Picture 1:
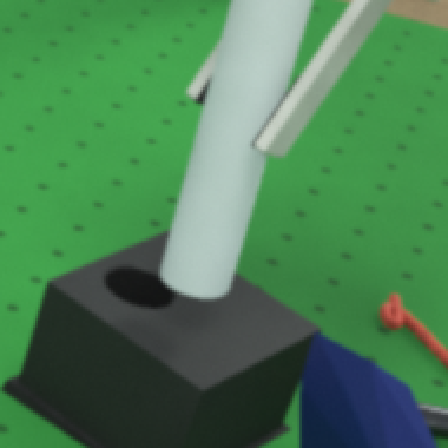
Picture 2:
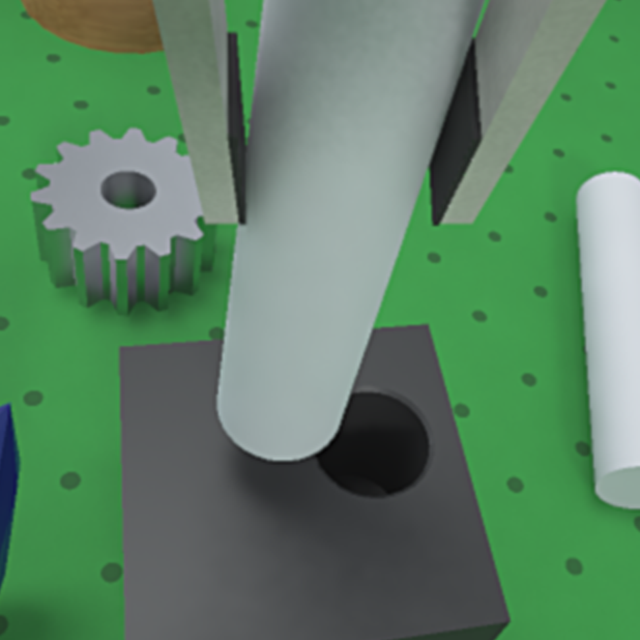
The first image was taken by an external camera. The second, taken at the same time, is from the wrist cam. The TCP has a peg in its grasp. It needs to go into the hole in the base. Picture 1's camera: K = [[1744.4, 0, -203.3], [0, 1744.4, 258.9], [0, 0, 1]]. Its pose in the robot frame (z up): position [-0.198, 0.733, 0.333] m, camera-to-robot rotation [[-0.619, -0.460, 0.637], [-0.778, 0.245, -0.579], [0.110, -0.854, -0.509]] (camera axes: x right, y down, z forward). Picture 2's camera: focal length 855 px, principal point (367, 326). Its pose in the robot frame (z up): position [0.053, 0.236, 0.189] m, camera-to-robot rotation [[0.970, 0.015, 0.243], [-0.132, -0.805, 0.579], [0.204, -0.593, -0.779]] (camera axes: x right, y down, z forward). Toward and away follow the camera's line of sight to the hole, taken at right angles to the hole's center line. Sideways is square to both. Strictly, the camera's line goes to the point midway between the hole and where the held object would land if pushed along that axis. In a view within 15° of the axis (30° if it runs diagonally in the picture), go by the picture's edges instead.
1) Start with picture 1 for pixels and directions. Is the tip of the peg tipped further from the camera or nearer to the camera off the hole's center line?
nearer
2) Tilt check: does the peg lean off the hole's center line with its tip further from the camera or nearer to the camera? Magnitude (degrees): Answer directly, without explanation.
2 deg nearer
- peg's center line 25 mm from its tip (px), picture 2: (299, 320)
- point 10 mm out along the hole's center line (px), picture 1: (148, 261)
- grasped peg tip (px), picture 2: (280, 404)
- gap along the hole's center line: 14.8 mm
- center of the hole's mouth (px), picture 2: (372, 439)
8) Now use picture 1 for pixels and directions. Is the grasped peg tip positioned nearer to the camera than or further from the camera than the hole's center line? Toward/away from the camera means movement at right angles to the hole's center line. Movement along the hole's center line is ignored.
nearer
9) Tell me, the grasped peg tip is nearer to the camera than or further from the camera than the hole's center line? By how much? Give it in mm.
9.9 mm nearer
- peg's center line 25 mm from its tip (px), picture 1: (213, 211)
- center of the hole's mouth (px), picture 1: (139, 286)
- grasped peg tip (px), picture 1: (194, 279)
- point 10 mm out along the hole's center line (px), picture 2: (379, 413)
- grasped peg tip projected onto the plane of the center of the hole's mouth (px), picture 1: (181, 316)
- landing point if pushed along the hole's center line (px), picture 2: (276, 444)
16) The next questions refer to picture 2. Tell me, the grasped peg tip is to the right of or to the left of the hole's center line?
left
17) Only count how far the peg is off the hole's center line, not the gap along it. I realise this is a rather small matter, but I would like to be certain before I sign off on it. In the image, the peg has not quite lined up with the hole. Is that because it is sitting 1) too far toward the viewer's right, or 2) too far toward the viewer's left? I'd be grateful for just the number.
2
